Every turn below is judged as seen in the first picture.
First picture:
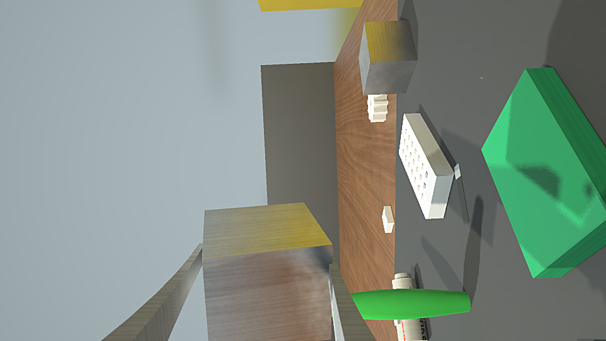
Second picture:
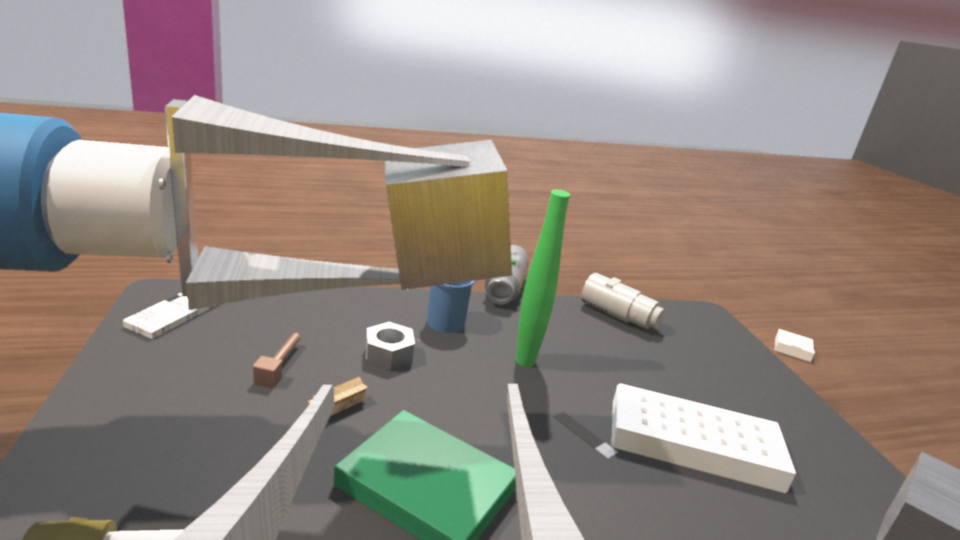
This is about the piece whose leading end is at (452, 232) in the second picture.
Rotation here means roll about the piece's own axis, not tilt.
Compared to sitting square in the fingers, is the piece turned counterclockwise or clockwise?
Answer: counterclockwise
